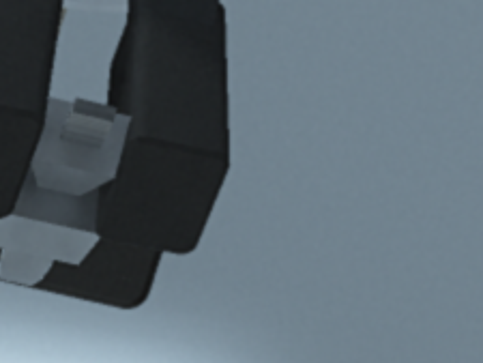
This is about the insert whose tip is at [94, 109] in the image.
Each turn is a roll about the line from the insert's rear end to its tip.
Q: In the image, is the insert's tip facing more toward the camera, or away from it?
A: Toward
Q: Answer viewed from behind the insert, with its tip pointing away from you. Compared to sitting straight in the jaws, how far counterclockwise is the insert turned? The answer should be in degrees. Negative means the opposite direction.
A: 3
